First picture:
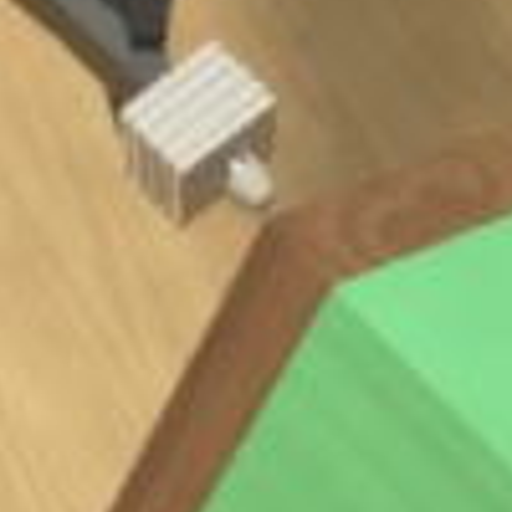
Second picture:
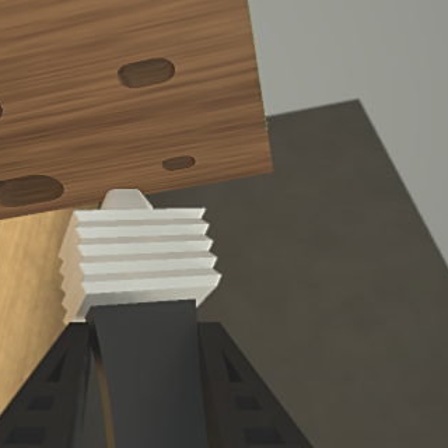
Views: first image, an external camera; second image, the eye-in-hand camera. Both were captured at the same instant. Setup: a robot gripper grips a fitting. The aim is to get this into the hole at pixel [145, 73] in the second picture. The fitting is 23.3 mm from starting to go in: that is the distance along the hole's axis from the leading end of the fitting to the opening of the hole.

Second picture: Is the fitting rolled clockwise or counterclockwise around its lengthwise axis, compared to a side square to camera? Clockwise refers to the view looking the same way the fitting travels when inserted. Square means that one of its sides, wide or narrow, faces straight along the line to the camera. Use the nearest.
clockwise
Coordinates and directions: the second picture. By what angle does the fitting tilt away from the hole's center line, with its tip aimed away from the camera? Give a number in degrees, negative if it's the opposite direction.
-5
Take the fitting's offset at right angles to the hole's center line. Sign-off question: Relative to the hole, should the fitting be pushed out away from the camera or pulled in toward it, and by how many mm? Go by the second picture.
In toward the camera, 14.0 mm
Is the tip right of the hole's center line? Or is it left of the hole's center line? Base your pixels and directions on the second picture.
left
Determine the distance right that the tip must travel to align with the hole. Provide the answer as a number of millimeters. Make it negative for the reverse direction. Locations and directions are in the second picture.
6.2
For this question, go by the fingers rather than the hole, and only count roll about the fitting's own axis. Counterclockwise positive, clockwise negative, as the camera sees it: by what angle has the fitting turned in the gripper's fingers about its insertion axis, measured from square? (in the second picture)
-15°
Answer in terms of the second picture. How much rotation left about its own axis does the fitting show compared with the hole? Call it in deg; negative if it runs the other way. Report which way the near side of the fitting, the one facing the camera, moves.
-29
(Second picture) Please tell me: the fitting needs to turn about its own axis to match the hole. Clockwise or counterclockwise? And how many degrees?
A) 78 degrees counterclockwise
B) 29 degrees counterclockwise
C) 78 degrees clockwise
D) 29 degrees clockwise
B
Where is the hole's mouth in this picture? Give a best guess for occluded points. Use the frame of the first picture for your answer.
(430, 236)
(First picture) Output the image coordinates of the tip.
(264, 203)
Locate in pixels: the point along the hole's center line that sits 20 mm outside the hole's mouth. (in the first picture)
(350, 159)
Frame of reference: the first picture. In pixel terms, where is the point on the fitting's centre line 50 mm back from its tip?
(74, 16)
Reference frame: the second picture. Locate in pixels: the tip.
(123, 193)
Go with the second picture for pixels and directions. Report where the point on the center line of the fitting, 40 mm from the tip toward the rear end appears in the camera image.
(152, 387)
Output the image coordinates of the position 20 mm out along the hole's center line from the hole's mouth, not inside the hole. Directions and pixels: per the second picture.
(150, 141)
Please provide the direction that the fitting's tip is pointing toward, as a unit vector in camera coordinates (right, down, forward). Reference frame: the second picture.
[-0.15, -0.80, 0.58]
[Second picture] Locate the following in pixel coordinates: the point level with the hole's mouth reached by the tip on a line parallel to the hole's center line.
(121, 114)
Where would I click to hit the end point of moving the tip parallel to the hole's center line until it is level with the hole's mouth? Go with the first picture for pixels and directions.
(355, 294)
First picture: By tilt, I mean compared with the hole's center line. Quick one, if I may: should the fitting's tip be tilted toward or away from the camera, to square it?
Toward
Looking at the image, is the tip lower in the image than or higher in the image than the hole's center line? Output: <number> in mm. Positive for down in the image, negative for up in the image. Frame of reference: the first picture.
15.2
